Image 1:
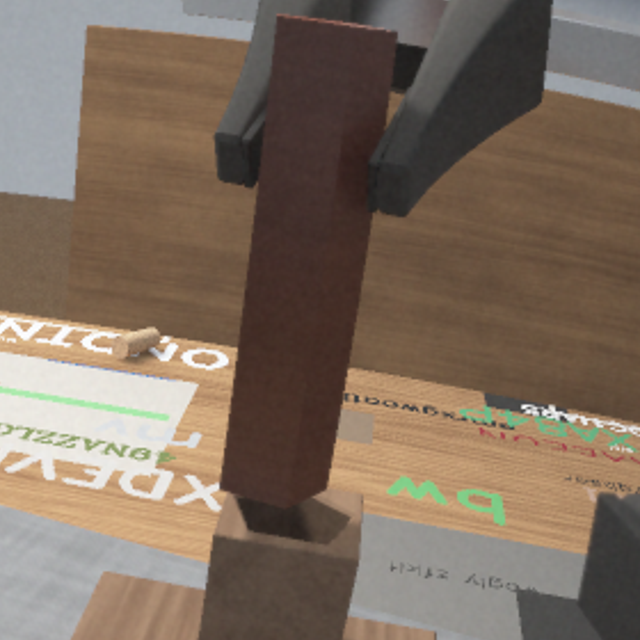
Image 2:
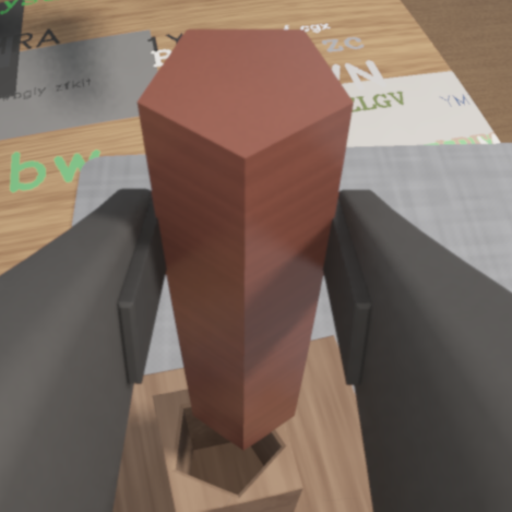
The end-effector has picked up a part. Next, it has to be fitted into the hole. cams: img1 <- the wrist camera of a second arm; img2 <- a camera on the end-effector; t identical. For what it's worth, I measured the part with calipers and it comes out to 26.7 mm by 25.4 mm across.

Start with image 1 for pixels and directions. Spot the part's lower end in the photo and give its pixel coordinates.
(268, 481)
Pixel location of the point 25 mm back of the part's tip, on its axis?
(283, 382)
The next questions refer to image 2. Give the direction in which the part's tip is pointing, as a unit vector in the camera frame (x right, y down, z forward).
[0.01, 0.65, 0.76]
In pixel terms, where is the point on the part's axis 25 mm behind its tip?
(244, 361)
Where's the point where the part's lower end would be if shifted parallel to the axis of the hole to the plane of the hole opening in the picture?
(243, 414)
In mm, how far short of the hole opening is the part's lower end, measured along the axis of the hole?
10 mm
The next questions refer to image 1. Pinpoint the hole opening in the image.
(292, 512)
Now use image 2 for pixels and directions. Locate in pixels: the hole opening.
(224, 441)
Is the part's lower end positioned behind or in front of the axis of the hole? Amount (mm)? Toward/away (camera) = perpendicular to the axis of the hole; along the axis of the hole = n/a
8 mm behind
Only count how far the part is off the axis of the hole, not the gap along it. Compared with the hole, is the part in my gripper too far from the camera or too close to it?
It's too far from the camera.
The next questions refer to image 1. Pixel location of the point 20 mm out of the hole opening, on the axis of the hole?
(305, 438)
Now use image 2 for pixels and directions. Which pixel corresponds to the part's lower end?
(243, 400)
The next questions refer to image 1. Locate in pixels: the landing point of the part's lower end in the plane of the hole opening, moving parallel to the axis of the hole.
(262, 520)
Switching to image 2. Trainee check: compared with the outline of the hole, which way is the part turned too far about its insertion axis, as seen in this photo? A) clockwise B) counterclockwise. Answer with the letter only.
A
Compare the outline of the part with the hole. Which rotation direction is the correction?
Counterclockwise
